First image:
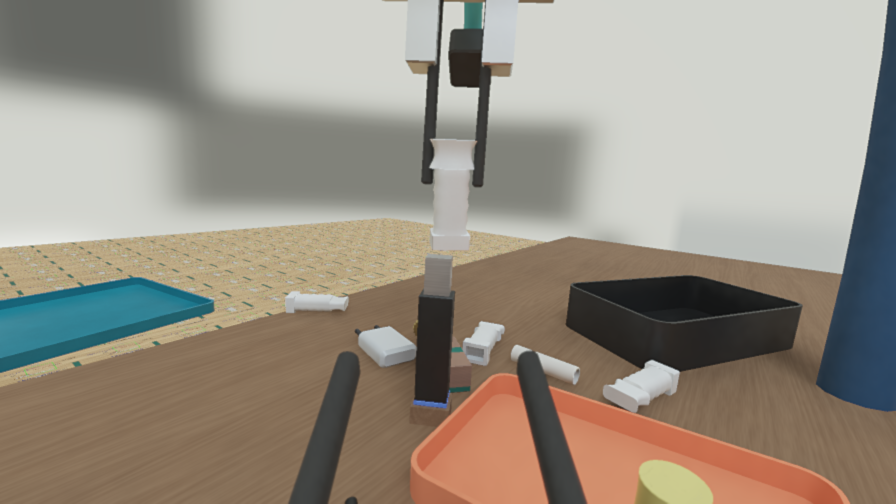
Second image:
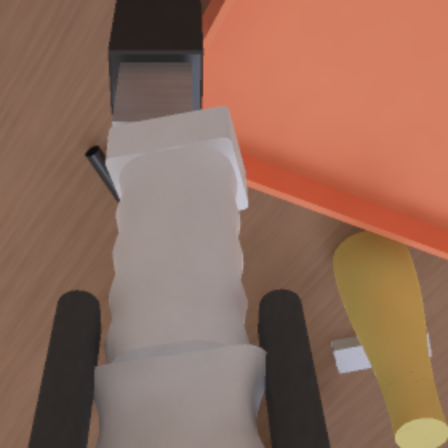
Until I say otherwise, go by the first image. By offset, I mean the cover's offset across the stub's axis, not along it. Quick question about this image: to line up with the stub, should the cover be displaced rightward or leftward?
It should be displaced leftward.
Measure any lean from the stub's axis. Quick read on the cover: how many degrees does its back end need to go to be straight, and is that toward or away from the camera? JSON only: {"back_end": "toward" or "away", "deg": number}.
{"back_end": "away", "deg": 6}
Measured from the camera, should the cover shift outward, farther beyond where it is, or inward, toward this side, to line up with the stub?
Inward
